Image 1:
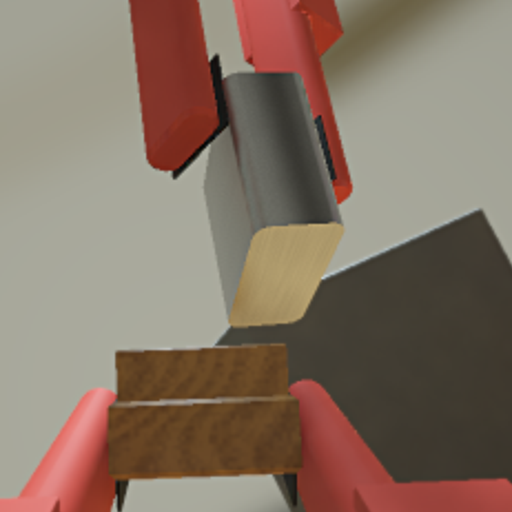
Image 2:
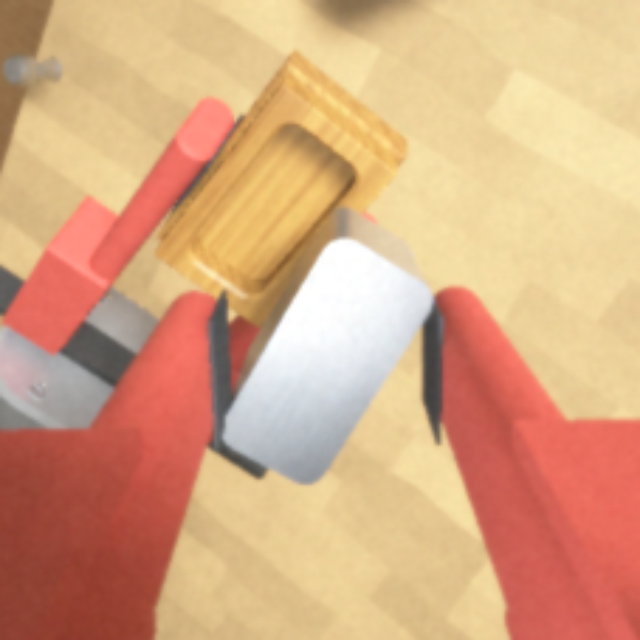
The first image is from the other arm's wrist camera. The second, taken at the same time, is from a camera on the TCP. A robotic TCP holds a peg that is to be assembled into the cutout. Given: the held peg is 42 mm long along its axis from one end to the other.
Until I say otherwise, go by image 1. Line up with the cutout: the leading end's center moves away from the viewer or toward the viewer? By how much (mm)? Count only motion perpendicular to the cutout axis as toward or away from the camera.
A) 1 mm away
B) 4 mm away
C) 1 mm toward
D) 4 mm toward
C
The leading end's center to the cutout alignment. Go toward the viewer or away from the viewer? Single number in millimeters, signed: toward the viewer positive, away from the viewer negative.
1
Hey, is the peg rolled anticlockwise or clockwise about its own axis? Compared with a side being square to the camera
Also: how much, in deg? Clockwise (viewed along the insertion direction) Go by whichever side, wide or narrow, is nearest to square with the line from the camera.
19.4 deg anticlockwise
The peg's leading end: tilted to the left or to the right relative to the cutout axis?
Right
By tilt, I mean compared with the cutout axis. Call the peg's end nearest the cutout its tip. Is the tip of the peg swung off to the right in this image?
Yes.
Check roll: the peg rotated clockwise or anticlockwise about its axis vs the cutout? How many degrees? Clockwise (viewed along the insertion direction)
8.1 deg anticlockwise
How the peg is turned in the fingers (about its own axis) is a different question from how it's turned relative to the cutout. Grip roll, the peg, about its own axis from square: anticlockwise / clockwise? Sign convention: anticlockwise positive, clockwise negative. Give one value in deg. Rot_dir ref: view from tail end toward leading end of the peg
-31.5
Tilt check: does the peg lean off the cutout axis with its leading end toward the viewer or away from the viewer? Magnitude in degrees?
14.7 deg toward
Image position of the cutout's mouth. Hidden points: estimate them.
(201, 370)
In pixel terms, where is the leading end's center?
(280, 281)
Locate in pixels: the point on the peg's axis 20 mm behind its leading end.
(264, 210)
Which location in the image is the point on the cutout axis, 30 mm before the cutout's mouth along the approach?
(196, 242)
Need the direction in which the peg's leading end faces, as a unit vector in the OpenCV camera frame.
[0.15, 0.91, -0.38]
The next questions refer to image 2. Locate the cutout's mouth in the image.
(270, 216)
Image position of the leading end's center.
(327, 305)
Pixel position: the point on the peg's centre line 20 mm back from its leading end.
(326, 331)
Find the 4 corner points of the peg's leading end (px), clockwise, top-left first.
(337, 200), (417, 247), (319, 405), (241, 361)
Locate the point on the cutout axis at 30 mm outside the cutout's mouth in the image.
(247, 277)
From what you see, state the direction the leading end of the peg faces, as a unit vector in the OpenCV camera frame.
[0.02, -0.24, 0.97]
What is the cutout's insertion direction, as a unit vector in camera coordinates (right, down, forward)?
[0.09, -0.50, 0.86]
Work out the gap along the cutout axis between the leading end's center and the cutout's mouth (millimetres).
20
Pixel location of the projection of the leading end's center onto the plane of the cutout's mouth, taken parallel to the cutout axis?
(335, 263)
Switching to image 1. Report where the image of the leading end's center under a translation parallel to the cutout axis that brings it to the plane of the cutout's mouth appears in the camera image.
(285, 366)
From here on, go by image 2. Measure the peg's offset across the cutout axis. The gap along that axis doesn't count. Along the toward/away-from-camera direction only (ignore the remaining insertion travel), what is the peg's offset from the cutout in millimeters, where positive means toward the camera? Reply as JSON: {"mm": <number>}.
{"mm": -7}
